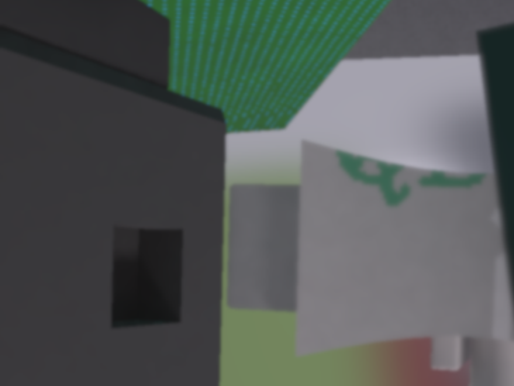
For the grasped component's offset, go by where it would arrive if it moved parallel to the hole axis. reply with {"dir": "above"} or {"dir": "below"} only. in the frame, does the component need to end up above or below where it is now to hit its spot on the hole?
{"dir": "below"}
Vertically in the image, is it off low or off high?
High
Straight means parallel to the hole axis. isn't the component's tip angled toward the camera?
yes
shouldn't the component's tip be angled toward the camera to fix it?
no
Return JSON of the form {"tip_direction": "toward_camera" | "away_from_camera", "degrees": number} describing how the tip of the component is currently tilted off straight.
{"tip_direction": "toward_camera", "degrees": 7}
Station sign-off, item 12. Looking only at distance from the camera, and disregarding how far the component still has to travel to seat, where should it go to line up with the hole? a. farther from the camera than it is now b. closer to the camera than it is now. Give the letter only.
a
